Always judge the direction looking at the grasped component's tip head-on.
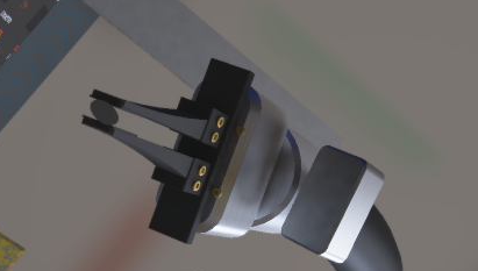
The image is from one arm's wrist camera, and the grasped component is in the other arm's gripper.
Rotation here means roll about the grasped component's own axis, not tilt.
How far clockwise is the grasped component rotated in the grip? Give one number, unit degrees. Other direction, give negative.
+20.7
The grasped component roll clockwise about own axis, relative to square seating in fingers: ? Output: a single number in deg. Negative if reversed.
+20.7
